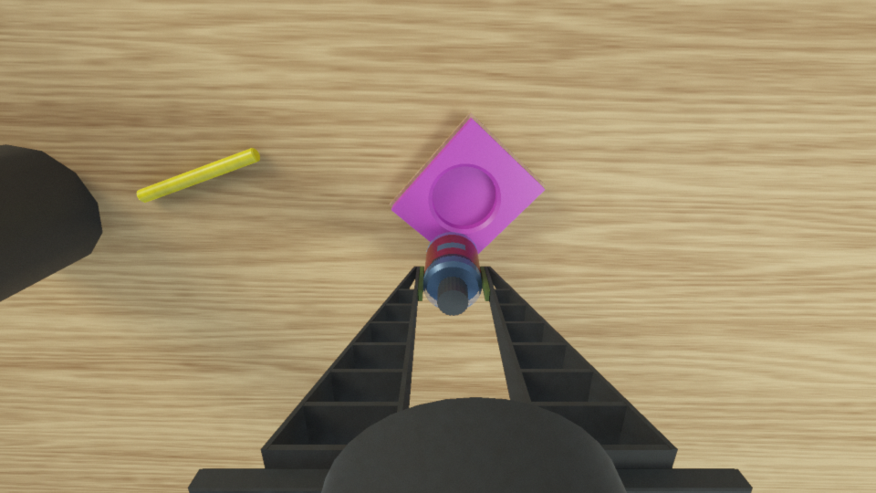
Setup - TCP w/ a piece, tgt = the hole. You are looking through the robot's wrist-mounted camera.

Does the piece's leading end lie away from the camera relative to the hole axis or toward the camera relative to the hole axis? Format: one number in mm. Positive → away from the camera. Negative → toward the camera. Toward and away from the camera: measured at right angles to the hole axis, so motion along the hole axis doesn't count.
+31.1

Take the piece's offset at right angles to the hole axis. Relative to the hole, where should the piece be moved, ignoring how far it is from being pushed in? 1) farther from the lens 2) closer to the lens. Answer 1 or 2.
2

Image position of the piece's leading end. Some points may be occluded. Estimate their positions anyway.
(452, 253)

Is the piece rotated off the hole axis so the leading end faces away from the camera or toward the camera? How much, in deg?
Toward, 4 degrees

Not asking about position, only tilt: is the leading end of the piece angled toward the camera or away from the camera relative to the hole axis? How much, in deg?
Toward, 4 degrees

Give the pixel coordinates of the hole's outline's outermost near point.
(461, 167)

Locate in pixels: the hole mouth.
(464, 200)

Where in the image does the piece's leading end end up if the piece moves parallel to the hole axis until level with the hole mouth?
(451, 252)

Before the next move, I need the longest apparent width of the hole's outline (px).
66 px

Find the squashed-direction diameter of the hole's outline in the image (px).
62 px

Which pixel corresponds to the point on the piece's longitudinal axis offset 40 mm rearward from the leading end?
(452, 291)

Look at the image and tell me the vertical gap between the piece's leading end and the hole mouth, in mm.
1.0 mm
